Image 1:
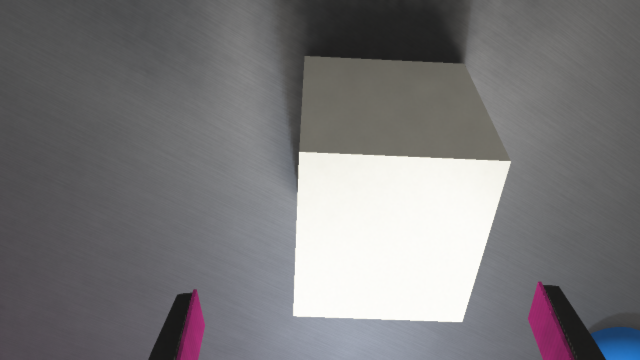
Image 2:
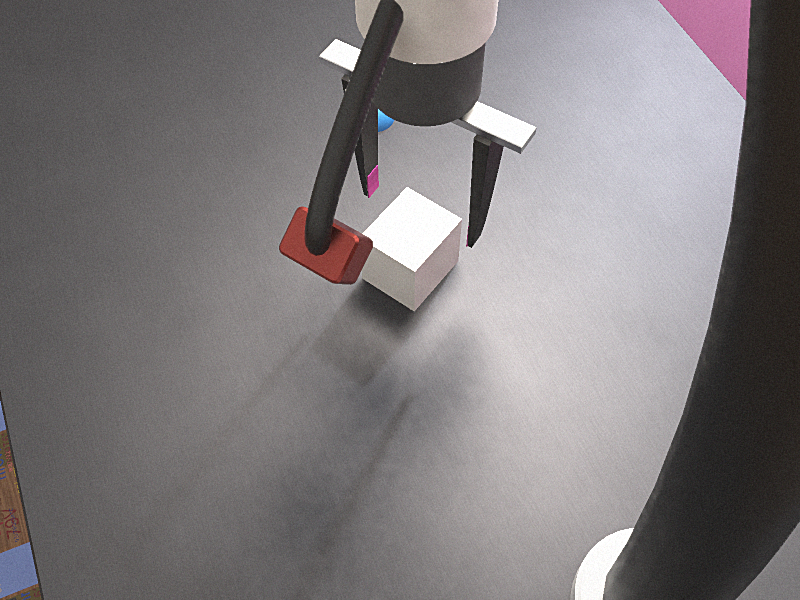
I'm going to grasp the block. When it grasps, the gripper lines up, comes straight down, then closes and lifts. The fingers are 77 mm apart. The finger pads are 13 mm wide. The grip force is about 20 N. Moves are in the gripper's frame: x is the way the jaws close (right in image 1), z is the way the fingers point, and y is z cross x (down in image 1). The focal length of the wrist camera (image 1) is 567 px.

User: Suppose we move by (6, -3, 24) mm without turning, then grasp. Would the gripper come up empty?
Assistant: No.
